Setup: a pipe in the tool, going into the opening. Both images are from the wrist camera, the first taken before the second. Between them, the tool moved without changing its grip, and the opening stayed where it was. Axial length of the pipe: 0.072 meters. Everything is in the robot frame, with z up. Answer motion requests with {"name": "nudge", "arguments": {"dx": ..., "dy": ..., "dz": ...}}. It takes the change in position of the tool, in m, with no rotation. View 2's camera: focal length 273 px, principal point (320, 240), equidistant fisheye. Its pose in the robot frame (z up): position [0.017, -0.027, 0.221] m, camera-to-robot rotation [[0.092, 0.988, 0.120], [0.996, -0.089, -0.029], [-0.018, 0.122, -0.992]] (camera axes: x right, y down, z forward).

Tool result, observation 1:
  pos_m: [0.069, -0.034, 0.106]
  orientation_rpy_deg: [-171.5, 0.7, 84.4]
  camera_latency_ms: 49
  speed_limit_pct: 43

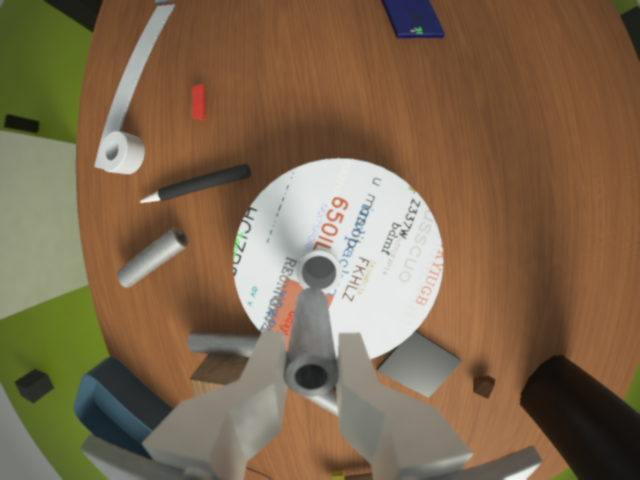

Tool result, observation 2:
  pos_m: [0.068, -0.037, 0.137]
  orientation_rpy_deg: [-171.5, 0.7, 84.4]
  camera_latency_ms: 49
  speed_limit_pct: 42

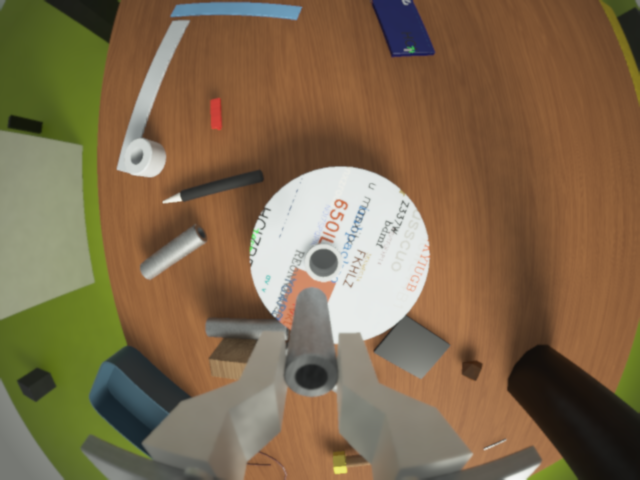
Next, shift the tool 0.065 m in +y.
{"name": "nudge", "arguments": {"dx": 0.000, "dy": 0.065, "dz": 0.000}}

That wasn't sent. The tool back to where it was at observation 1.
{"name": "nudge", "arguments": {"dx": 0.001, "dy": 0.003, "dz": -0.031}}

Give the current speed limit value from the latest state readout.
42%

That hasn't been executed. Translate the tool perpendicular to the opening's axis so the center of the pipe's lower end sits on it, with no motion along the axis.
{"name": "nudge", "arguments": {"dx": -0.013, "dy": 0.008, "dz": 0.000}}
